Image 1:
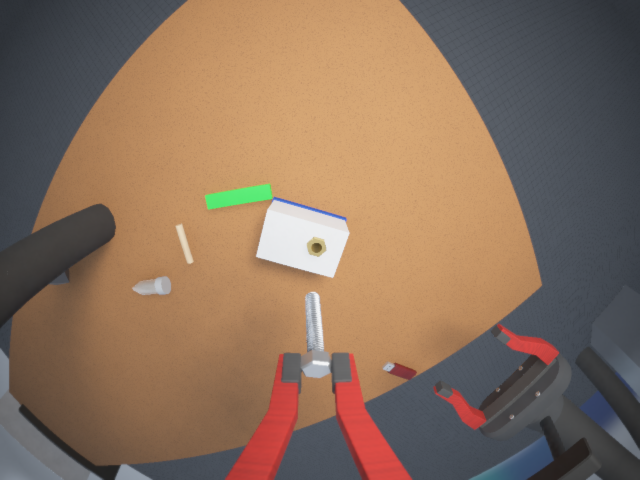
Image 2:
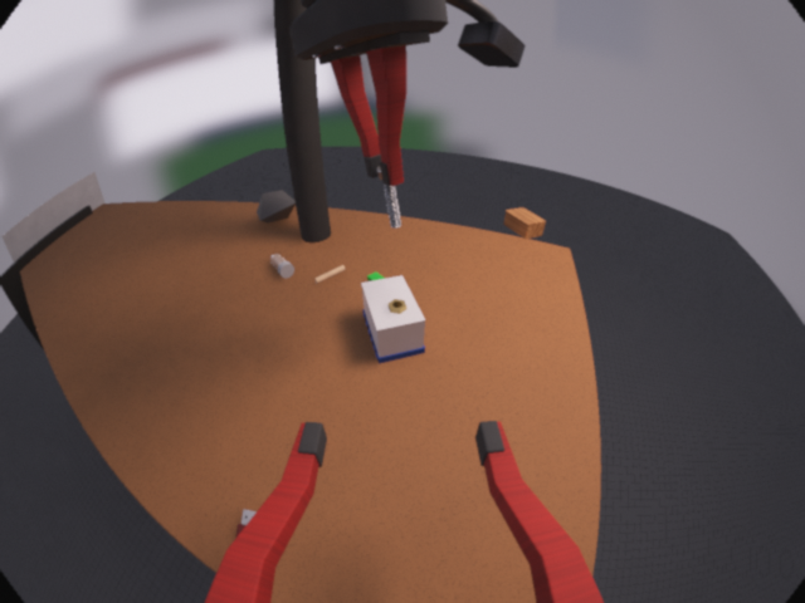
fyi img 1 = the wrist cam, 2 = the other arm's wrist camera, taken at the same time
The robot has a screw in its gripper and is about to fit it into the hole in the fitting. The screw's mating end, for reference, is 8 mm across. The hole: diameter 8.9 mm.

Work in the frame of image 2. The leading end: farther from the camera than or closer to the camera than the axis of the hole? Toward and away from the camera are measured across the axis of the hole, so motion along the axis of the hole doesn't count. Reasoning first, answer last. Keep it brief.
Image 2: leading end at (395, 225), hole at (397, 304)
Image 1: leading end at (312, 296), hole at (316, 247)
Let g be the gap along the axis, d the offset away from image 2's camera, and s the offset to the right in image 2
s ≈ -0.3 mm
In image 2 it looks 59.0 mm out along the axis: 0.75 g + 0.66 d = 59.0
In image 1 it looks -2.6 mm across the axis (right is positive): -0.84 d + 0.55 s = -2.6
Solving: g = 76.1 mm, d = 2.9 mm
Final answer: Farther
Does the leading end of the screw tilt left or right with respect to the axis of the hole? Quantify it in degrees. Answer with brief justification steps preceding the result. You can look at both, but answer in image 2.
Leading end at (395, 225)
30 mm back along its center line: (390, 190)
If it were straight, that would be at (395, 187)
The difference has a component of 5.5 px left
At about 1.44 px/mm, that's 5.5 / 1.44 = 3.8 mm
Its rear end leans asin(3.8 / 30) = 7° that way, so its leading end points right
Final answer: 7 degrees right
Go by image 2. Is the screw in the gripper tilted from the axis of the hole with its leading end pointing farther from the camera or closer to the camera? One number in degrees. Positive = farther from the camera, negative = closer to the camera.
8
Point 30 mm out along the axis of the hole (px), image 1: (316, 263)
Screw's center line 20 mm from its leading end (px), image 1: (313, 323)
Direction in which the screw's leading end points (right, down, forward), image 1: [-0.06, -0.51, 0.86]
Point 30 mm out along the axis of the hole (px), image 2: (396, 277)
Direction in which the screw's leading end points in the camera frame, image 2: [0.12, 0.66, 0.74]
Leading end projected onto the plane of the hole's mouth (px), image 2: (396, 302)
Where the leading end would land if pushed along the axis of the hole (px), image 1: (313, 246)
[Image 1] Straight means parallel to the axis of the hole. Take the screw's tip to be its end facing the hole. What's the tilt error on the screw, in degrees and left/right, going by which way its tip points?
2° left
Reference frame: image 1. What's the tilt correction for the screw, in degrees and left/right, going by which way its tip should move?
2° right
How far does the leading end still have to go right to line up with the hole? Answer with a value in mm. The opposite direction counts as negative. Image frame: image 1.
2.7
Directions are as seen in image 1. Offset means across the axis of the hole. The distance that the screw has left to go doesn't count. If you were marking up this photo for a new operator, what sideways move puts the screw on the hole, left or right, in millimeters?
Right, 2.7 mm
